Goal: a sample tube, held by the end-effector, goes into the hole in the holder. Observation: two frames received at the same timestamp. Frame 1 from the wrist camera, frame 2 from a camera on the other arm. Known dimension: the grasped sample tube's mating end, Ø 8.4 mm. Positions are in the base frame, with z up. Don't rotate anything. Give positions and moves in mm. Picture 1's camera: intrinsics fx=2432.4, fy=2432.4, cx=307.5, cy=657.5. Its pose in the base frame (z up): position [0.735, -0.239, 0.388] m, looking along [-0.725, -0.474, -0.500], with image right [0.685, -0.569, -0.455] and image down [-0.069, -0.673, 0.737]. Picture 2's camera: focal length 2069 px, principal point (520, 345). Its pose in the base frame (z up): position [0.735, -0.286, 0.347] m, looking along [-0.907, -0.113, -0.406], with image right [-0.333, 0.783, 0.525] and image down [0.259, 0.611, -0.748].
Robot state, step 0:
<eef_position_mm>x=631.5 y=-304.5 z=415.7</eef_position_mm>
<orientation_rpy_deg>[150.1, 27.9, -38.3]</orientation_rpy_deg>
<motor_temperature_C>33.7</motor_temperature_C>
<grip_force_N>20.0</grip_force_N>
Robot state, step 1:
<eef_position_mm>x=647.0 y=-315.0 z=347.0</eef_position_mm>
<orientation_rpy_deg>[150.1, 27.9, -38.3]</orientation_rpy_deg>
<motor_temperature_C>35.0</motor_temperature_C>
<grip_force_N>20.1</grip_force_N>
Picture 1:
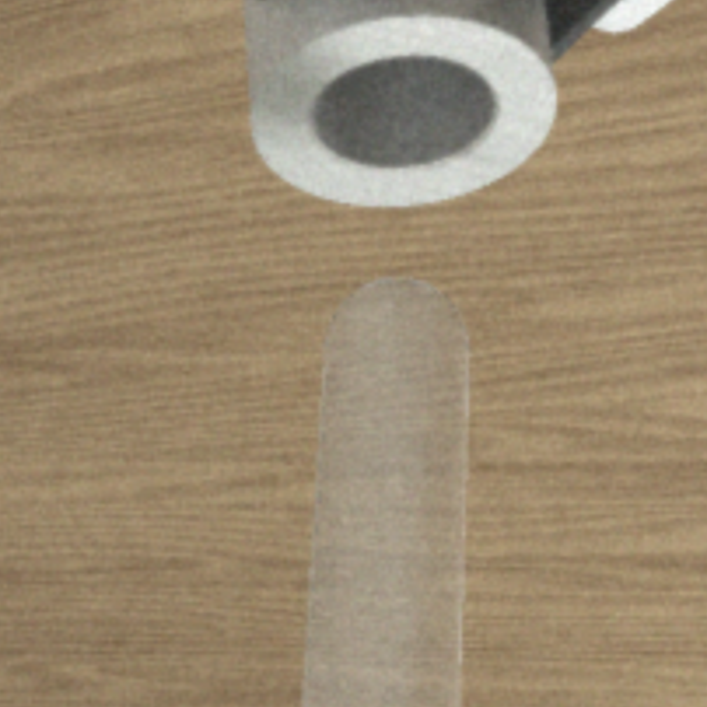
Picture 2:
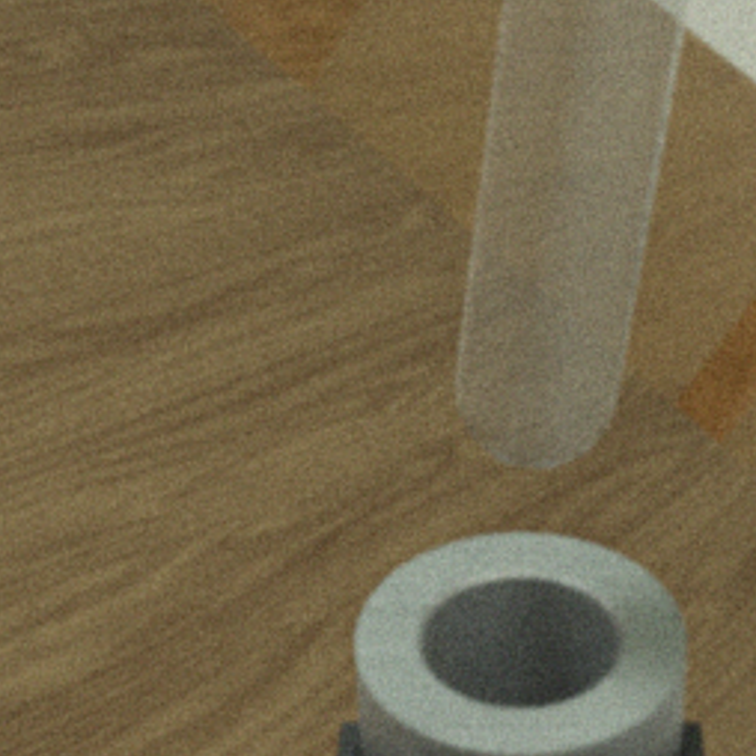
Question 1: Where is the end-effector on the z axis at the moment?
347.0 mm
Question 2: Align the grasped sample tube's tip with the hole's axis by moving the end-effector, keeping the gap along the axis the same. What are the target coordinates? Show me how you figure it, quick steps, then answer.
Now at x=647.0 y=-315.0 z=347.0
Move by x=1.9 y=0.6 z=-0.3
x: 647.0 + 1.9 = 648.9
y: -315.0 + 0.6 = -314.4
z: 347.0 - 0.3 = 346.7
So: x=648.9 y=-314.4 z=346.7
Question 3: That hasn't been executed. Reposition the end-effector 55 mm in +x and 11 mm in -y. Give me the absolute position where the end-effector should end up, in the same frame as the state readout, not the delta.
x=702.0 y=-326.0 z=347.0
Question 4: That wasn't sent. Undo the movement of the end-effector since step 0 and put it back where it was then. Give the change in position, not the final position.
x=-15.5 y=10.5 z=68.7
